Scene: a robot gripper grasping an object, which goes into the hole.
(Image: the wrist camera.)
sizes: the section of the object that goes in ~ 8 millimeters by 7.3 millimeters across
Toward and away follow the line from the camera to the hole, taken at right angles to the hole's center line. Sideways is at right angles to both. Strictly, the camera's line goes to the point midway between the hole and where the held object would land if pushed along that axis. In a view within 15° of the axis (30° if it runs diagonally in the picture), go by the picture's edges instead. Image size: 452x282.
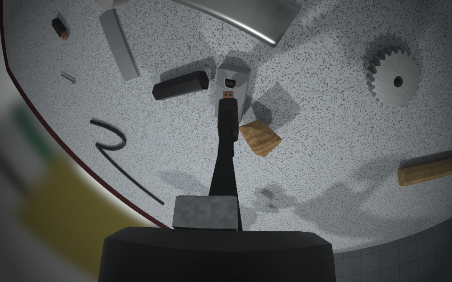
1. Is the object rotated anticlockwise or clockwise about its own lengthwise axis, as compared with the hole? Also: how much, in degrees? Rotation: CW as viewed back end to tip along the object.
Unclear from this view: somewhere between 15° clockwise and 13° anticlockwise. I'd look again from closer, or from another side.
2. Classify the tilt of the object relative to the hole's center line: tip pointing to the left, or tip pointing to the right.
left
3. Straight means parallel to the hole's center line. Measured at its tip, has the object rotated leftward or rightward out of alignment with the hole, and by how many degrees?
Leftward, 17°
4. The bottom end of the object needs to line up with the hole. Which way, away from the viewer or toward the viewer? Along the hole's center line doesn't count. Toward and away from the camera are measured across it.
toward
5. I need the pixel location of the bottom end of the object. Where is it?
(228, 94)
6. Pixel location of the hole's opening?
(229, 83)
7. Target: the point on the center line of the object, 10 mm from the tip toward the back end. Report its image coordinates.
(228, 102)
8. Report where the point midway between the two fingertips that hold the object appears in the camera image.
(227, 125)
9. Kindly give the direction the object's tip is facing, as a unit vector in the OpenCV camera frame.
[0.01, -0.77, 0.63]
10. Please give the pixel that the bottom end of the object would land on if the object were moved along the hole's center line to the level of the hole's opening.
(231, 90)
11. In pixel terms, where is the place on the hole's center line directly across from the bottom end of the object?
(227, 87)
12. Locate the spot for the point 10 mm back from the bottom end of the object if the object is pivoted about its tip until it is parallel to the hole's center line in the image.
(224, 100)
